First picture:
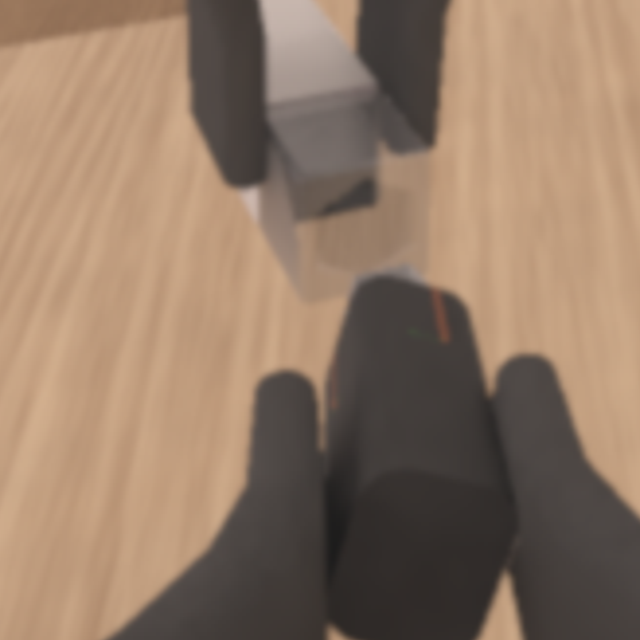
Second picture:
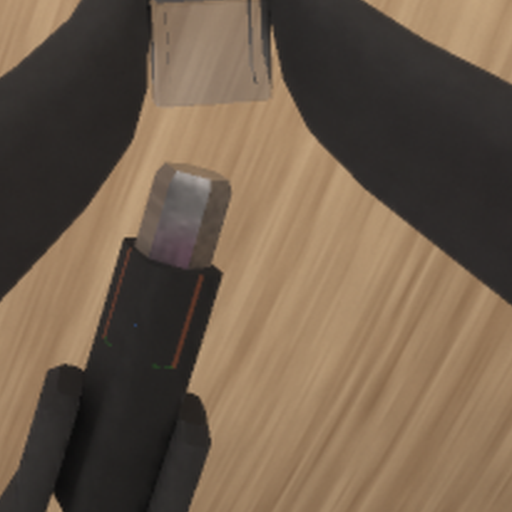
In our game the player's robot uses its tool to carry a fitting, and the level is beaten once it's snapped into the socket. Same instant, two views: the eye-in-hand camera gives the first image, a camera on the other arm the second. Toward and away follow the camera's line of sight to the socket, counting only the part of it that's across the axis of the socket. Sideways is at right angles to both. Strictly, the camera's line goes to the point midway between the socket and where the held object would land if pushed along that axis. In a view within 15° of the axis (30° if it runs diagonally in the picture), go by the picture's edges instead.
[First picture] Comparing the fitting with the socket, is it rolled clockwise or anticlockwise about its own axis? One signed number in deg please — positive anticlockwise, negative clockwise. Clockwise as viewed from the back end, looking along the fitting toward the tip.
-19
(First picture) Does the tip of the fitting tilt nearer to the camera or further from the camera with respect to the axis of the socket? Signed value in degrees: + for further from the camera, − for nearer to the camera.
25
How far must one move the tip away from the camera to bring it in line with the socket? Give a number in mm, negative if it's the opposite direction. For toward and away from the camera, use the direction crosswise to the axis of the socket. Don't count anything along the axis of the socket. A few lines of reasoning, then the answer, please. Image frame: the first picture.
The first picture: tip at [392, 307], socket at [366, 230]
The second picture: tip at [196, 171], socket at [210, 79]
Let g be the gap along the axis, d the offset away from the first picture's camera, and s the offset to the right in the first picture
s ≈ -1.9 mm
In the first picture it looks 7.2 mm out along the axis: 0.64 g + 0.77 d + 0.01 s = 7.2
In the second picture it looks 11.7 mm out along the axis: 0.91 g - 0.37 d + 0.17 s = 11.7
Solving: g = 12.7 mm, d = -1.2 mm
Answer: 1.2
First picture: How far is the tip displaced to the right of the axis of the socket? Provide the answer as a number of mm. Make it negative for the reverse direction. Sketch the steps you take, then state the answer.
Tip at [392, 307], socket at [366, 230]
Gap along the axis ≈ 12.7 mm
Pushed straight in, it lands at [344, 232]
Its miss has a component of 19.5 px to the left
Scale that way ≈ 10.26 px/mm
Offset = 19.5 / 10.26 = 1.9 mm
Answer: -1.9
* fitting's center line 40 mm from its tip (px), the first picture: [414, 501]
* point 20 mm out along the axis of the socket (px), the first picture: [445, 351]
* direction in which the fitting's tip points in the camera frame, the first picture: [0.05, -0.24, 0.97]
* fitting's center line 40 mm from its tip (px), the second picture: [114, 445]
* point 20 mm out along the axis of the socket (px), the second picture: [216, 217]
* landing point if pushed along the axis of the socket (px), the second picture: [192, 81]
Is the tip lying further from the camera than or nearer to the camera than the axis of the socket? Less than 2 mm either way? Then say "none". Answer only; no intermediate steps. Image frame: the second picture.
none
